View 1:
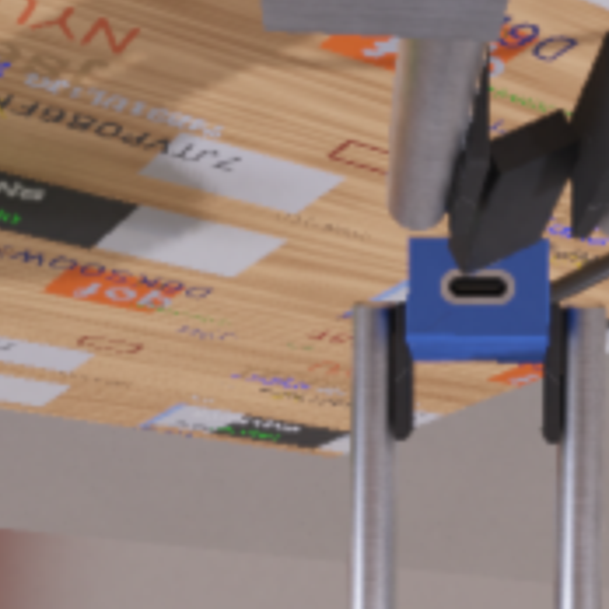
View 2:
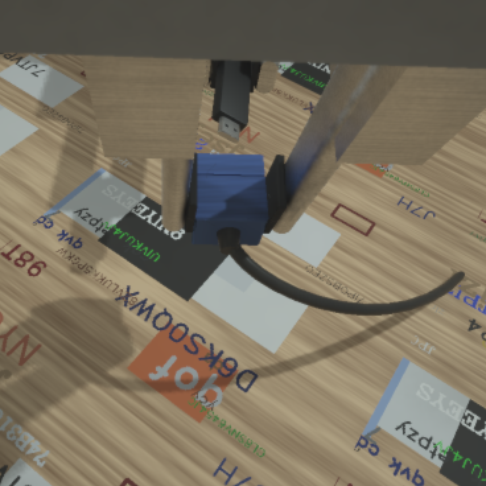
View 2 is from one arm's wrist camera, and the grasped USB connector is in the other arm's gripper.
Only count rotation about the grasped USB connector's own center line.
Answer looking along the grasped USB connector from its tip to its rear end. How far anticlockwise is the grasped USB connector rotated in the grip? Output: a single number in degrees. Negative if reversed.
-28

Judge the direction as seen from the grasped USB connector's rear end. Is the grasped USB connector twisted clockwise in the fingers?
no
